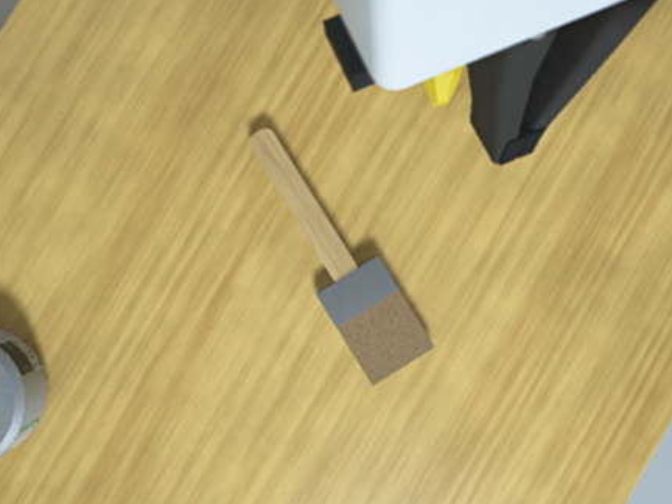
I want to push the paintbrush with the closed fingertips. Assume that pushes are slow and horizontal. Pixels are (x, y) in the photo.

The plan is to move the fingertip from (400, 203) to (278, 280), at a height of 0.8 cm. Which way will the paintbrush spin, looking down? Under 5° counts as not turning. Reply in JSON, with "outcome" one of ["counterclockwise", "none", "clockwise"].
{"outcome": "counterclockwise"}
